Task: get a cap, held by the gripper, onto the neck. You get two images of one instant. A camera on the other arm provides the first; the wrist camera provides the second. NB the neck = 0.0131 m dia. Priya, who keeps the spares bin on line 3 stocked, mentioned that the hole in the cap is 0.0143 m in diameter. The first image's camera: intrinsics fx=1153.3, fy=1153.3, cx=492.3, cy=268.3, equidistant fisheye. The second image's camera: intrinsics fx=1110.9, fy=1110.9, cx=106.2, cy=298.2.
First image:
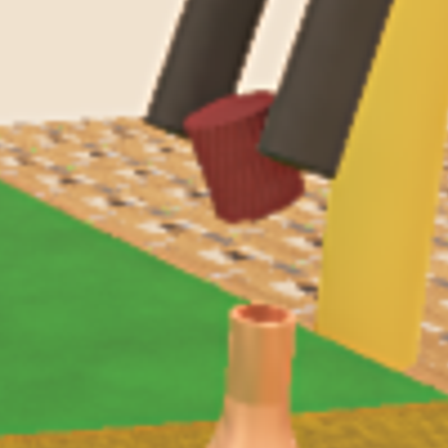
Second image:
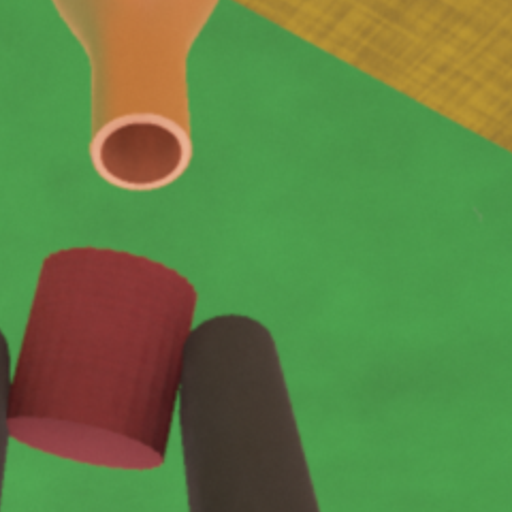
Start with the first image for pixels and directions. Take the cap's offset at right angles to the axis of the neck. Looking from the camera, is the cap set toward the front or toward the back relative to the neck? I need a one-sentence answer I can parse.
It is set toward the back.
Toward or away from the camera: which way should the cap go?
Toward the camera
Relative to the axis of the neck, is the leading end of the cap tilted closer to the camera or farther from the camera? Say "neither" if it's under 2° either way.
farther
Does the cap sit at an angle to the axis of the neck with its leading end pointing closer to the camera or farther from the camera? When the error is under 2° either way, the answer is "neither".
farther
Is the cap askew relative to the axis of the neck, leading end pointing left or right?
right
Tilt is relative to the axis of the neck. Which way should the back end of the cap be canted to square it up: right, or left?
It should be canted right.
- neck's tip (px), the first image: (263, 313)
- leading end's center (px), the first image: (261, 201)
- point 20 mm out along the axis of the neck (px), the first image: (271, 217)
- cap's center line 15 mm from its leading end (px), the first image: (238, 131)
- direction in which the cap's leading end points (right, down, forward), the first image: [0.22, 0.87, 0.45]
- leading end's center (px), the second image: (119, 282)
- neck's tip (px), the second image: (141, 154)
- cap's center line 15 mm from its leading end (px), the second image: (91, 403)
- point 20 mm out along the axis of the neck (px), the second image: (144, 266)
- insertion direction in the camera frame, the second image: [0.00, -0.75, 0.66]
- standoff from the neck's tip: 22.5 mm
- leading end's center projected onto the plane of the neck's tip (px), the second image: (118, 154)
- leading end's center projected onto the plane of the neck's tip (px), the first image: (252, 309)
